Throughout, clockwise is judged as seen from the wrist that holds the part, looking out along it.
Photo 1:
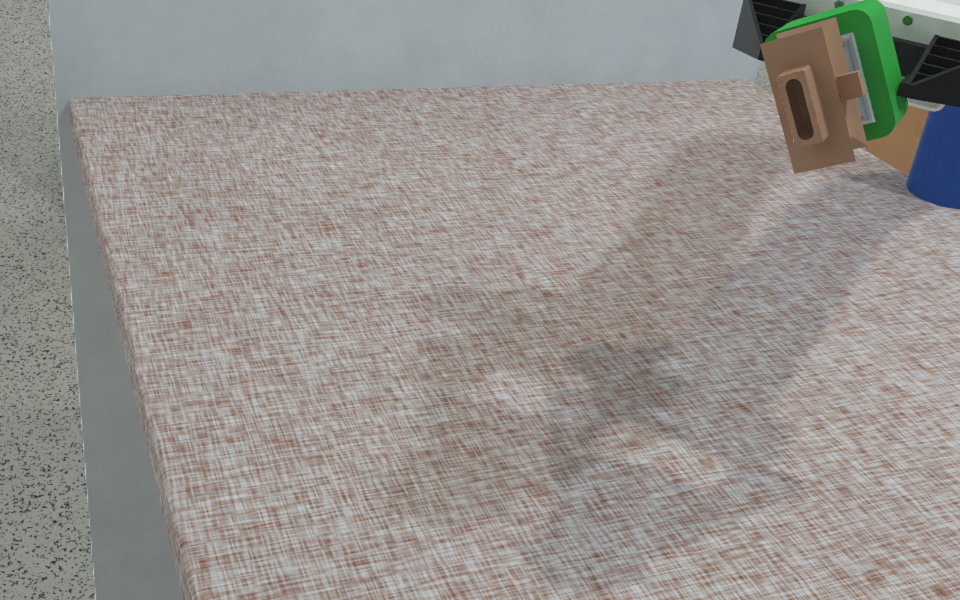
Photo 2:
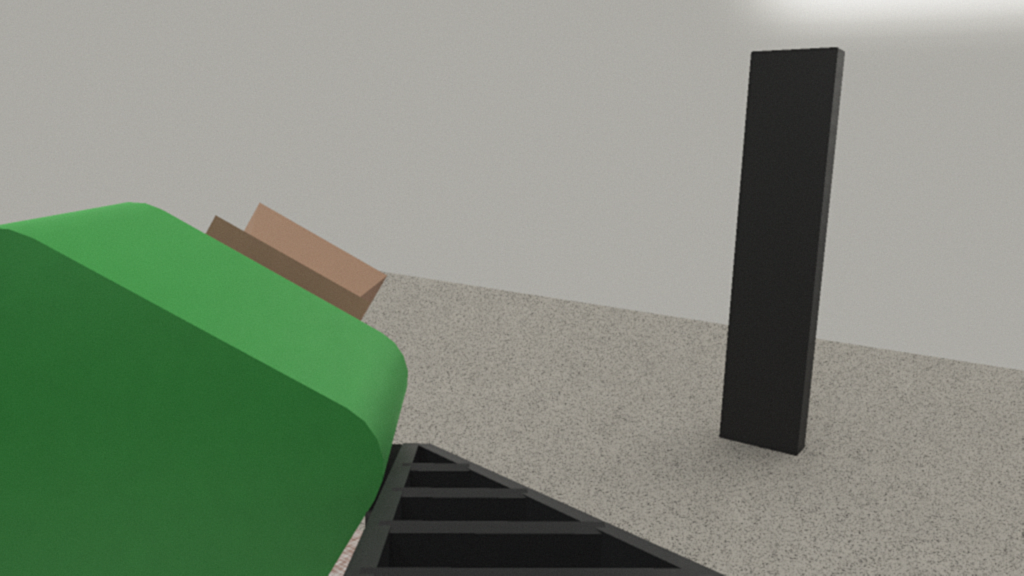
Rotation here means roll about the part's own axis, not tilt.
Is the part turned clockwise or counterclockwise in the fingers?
Clockwise
